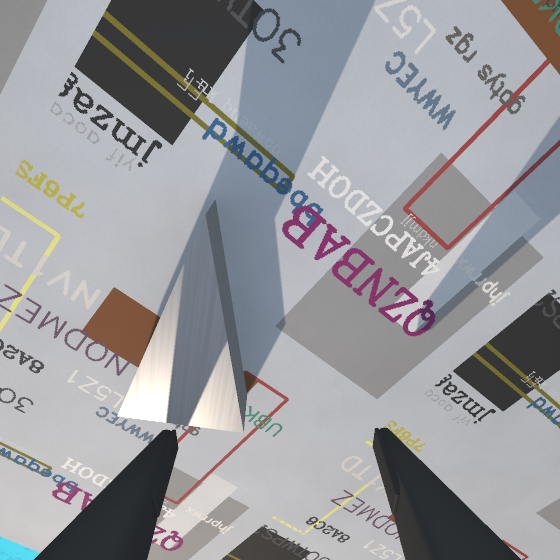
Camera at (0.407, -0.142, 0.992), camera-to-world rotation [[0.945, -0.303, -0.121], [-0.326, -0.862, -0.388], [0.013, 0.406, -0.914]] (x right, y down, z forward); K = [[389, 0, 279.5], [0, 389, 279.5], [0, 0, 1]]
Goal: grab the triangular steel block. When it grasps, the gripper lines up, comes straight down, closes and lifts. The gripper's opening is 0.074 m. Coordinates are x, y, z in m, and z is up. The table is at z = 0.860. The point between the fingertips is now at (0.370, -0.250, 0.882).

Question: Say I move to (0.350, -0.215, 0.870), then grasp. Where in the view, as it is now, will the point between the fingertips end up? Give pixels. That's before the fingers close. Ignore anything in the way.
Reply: (193, 360)

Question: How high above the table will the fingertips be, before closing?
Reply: 0.010 m

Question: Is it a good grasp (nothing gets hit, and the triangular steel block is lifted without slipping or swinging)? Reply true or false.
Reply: true
